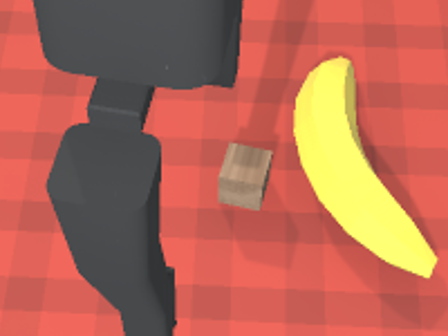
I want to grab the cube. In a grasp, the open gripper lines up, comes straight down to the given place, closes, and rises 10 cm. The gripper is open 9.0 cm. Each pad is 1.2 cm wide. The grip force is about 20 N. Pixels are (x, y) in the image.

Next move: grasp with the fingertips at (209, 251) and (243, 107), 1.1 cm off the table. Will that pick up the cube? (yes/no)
yes
